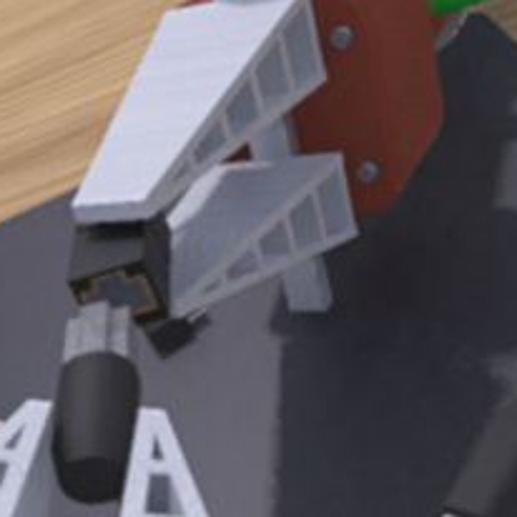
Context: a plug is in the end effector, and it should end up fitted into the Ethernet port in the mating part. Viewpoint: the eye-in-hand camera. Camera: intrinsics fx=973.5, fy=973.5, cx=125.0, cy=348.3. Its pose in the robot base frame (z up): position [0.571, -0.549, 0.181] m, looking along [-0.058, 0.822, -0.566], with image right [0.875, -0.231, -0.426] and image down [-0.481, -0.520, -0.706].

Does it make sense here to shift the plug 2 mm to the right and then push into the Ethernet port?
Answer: No. Roll the plug 5° anticlockwise, as seen from its rear end. Then make that move, and push it straight in.

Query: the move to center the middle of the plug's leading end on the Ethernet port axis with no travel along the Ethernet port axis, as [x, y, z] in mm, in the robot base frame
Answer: [1.9, -0.6, -1.5]

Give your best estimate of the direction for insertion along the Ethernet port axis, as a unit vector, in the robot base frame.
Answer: [0.31, 0.95, 0.00]

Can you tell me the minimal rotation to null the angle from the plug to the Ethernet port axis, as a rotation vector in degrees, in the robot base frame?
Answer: [0, 0, -2]
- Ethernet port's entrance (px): [118, 300]
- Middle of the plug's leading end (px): [103, 326]
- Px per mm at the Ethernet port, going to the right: 5.2
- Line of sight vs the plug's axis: 38°

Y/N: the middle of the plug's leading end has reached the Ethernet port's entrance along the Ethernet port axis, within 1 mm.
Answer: No
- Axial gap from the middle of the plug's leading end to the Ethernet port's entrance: 9 mm
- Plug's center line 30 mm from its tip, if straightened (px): [91, 441]
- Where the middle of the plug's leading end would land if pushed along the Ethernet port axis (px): [106, 297]
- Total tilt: 2°
